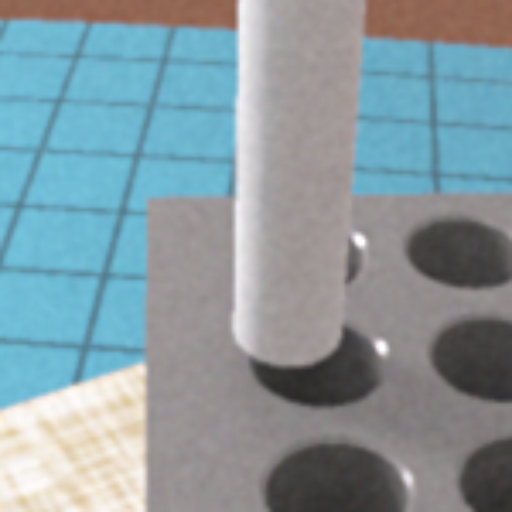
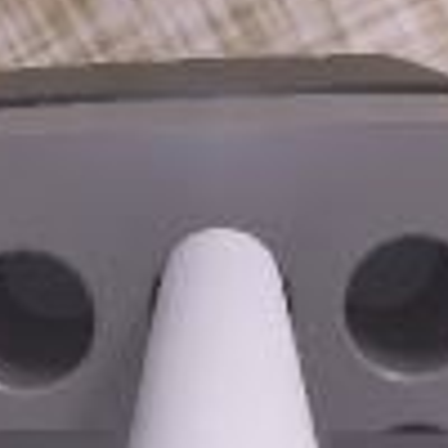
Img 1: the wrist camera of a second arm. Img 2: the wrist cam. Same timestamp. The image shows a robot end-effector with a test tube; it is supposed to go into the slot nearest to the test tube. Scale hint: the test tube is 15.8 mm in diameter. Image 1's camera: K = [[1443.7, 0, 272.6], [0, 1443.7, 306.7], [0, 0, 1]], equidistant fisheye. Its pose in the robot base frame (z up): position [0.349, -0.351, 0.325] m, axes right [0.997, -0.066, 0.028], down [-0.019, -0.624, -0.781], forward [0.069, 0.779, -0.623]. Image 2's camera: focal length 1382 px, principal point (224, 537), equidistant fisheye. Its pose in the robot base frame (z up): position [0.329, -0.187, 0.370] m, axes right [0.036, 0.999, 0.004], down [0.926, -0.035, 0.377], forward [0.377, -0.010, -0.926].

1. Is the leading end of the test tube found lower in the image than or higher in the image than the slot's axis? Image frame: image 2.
Higher

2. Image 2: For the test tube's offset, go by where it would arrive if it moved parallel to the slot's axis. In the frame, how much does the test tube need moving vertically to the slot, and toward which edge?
5.0 mm, toward the bottom edge

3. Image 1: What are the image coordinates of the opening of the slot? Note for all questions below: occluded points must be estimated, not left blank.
(319, 359)

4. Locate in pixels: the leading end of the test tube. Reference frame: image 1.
(287, 335)

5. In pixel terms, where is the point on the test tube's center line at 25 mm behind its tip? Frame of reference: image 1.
(293, 195)

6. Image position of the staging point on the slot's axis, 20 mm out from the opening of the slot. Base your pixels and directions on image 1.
(326, 252)

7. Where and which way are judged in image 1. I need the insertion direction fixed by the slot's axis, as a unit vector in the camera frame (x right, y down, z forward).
[-0.03, 0.78, 0.62]

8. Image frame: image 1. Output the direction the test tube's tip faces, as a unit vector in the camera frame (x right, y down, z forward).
[-0.03, 0.78, 0.62]

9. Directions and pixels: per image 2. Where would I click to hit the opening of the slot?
(219, 314)

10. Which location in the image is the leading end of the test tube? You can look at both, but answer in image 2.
(220, 285)

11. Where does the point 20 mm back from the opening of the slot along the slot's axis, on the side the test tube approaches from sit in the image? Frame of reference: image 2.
(219, 350)

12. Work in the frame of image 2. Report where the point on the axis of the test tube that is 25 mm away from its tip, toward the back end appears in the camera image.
(221, 329)

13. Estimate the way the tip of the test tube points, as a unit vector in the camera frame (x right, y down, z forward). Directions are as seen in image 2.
[0.00, -0.38, 0.93]

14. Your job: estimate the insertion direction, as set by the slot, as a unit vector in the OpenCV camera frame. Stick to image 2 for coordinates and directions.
[0.00, -0.38, 0.93]

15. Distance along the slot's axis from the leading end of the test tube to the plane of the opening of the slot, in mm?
4.5 mm

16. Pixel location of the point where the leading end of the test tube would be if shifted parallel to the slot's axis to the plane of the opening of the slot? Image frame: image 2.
(220, 278)

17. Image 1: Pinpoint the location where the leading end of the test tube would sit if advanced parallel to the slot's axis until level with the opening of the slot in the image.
(286, 358)
